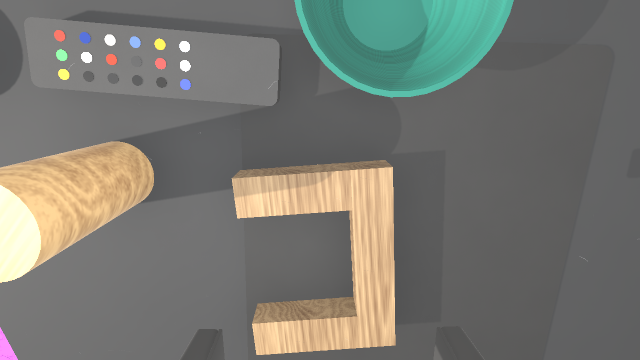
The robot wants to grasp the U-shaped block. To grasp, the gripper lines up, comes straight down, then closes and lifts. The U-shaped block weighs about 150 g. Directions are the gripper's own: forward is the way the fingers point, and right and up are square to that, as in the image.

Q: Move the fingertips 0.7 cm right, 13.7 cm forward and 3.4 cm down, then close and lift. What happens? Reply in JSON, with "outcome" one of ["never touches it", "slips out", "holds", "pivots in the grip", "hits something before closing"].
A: {"outcome": "hits something before closing"}

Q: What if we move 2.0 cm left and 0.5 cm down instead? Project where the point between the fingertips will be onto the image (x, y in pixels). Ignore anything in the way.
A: [276, 359]

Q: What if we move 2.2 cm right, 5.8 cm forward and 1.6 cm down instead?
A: [363, 294]
